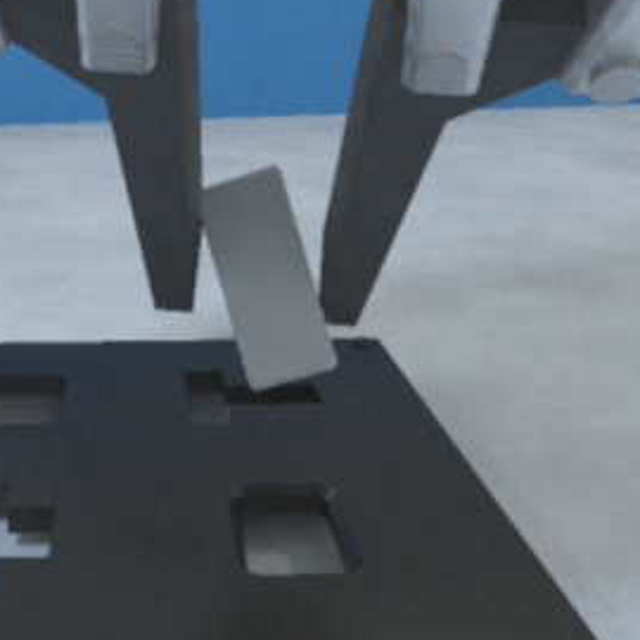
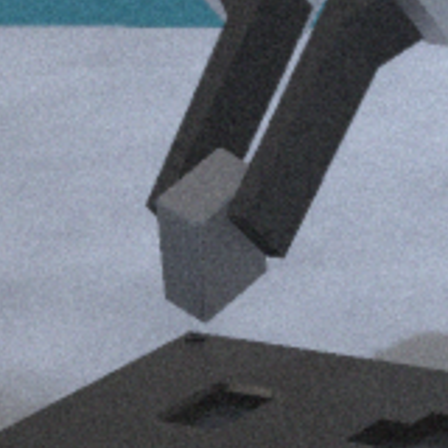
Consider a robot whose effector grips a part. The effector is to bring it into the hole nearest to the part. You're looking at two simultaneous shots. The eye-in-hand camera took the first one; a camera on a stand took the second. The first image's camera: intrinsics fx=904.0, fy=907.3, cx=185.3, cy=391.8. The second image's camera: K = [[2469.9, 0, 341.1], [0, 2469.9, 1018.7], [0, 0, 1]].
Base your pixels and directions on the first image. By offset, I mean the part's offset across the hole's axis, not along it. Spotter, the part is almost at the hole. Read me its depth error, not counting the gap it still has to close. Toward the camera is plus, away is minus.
+2.2 mm
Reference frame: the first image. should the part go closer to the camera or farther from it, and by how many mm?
farther from the camera, 2.2 mm
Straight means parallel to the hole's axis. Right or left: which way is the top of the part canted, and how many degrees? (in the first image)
Left, 19 degrees
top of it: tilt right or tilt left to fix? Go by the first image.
right
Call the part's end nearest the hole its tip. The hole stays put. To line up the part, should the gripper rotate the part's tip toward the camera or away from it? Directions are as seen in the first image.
Rotate the tip 20° away from the camera.
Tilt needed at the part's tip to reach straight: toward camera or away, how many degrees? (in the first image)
Away, 20°
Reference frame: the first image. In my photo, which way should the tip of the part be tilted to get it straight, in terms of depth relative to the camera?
Away from the camera
